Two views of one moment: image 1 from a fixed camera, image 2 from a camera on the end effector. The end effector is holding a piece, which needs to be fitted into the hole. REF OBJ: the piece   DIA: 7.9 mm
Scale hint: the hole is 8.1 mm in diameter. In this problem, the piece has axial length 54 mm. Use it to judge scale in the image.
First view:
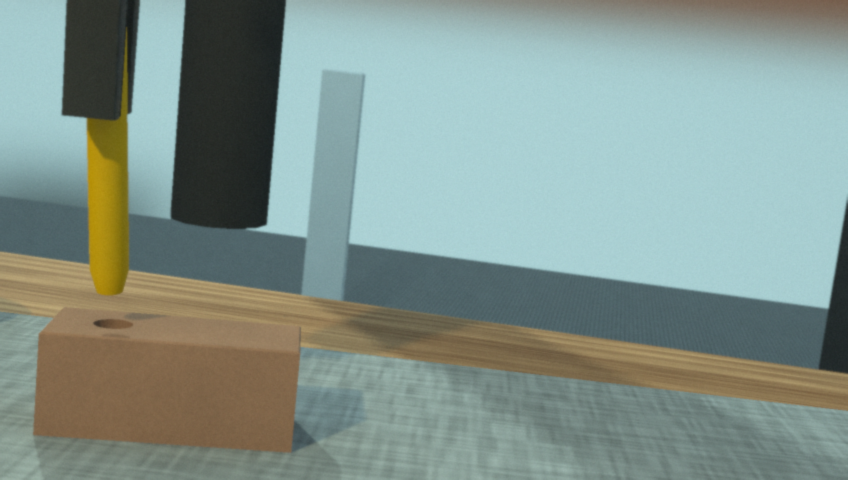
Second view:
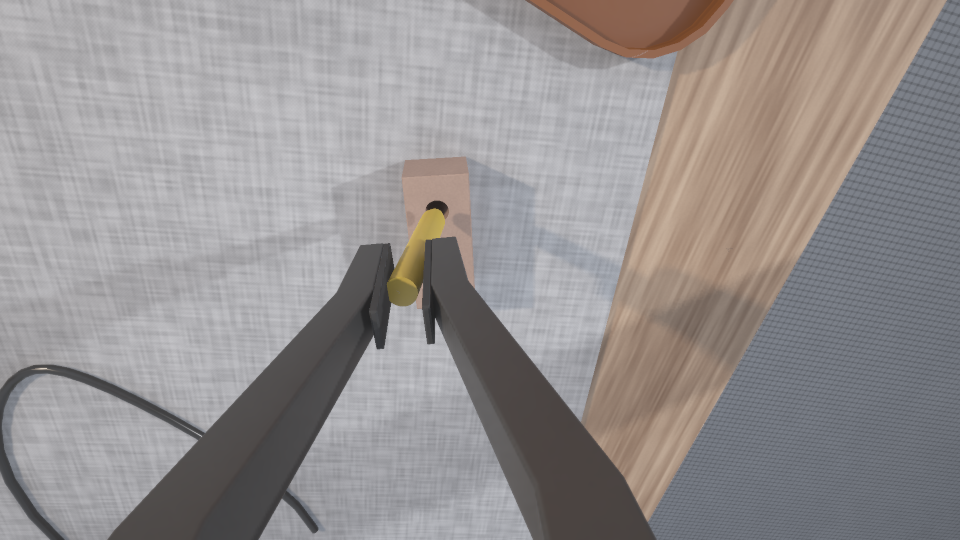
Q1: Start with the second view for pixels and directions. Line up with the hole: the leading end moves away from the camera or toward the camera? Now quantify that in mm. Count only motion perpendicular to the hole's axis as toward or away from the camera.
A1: 1.0 mm away
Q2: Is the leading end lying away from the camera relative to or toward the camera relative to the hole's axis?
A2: toward
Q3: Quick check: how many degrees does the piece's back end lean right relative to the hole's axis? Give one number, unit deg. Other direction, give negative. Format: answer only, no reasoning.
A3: -8
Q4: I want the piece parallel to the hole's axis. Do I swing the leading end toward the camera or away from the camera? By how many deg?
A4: 2 degrees toward
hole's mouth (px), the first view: [113, 323]
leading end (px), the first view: [109, 291]
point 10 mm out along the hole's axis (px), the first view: [116, 277]
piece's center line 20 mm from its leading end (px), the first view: [108, 197]
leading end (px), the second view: [435, 216]
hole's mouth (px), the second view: [437, 211]
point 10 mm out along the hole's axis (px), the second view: [437, 222]
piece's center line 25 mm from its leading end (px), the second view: [422, 244]
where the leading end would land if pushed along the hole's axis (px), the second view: [435, 208]
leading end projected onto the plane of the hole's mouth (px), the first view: [107, 324]
